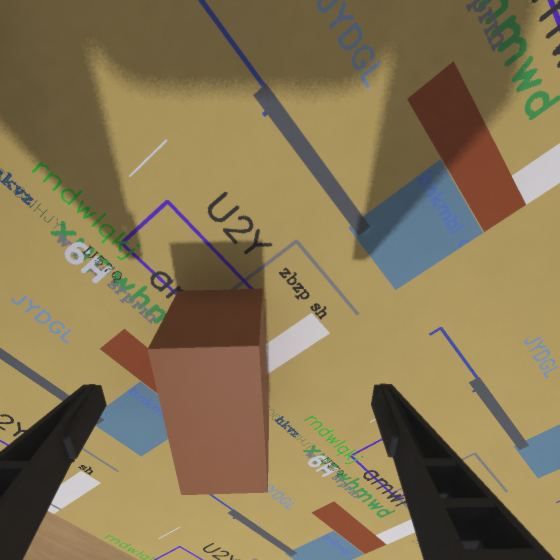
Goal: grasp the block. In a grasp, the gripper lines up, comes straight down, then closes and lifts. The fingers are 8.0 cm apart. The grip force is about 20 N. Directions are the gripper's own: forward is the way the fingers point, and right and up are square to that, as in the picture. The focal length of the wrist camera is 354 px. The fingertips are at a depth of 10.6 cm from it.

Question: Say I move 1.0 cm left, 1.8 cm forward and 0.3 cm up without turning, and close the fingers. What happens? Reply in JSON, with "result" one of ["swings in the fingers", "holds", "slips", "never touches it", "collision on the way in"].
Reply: {"result": "holds"}

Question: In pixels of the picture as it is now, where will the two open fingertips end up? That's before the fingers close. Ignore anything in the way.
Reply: [96, 347] and [331, 348]

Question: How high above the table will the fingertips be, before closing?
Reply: 3.2 cm

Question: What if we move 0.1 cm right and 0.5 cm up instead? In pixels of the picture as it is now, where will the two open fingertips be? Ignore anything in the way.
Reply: [105, 382] and [377, 382]

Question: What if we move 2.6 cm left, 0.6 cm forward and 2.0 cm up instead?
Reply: [6, 327] and [285, 328]

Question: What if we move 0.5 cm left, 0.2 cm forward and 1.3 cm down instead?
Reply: [99, 419] and [348, 418]

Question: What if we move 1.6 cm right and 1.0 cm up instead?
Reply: [154, 368] and [430, 368]

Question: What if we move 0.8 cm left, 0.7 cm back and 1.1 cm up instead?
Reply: [56, 383] and [355, 383]

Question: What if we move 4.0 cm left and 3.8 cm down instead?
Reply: [9, 479] and [242, 477]

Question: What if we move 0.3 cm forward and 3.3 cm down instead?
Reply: [128, 459] and [357, 457]

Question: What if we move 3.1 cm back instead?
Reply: [42, 499] and [407, 496]
